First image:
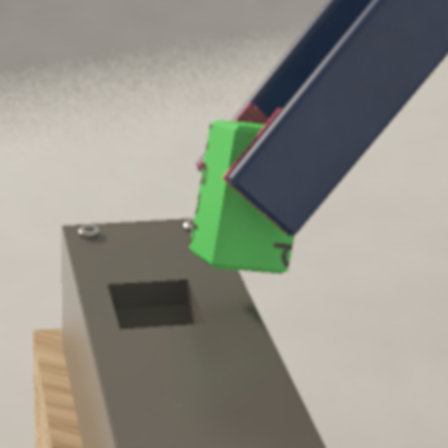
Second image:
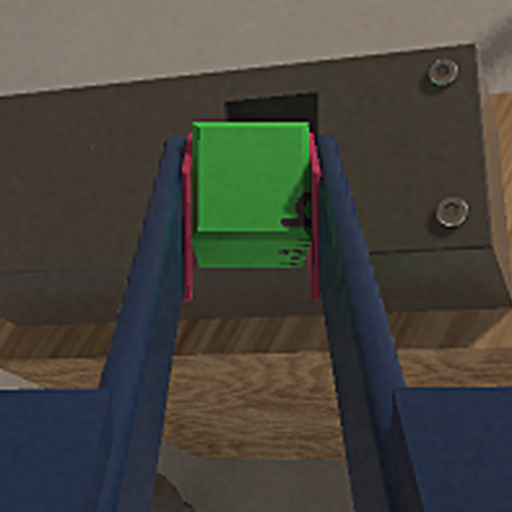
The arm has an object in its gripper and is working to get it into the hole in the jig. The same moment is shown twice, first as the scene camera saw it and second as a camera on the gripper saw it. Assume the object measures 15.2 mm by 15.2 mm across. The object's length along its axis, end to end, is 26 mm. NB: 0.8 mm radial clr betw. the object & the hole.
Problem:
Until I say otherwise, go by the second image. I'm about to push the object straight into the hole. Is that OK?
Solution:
Not yet. Tilt the object's top 18 degrees left and 10 degrees up in the image, pivoting on its tip. Move the object 0.6 mm right and 15.7 mm up in the image. Then guide it straight in.
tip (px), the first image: [236, 264]
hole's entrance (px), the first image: [155, 303]
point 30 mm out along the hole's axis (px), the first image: [163, 163]
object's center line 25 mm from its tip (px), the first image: [259, 133]
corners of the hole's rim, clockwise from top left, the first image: [106, 284], [187, 279], [206, 323], [119, 329]
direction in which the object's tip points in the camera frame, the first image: [-0.12, 0.95, 0.30]
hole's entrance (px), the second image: [268, 142]
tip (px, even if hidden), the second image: [251, 216]
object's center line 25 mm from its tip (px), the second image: [250, 180]
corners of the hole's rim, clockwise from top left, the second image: [224, 101], [318, 91], [317, 186], [217, 193]
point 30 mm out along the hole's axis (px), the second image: [207, 56]
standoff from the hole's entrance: 7.8 mm
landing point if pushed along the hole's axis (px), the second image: [266, 233]
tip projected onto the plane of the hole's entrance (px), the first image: [232, 297]
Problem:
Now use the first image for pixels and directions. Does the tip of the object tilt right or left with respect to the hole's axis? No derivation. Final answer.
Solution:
left
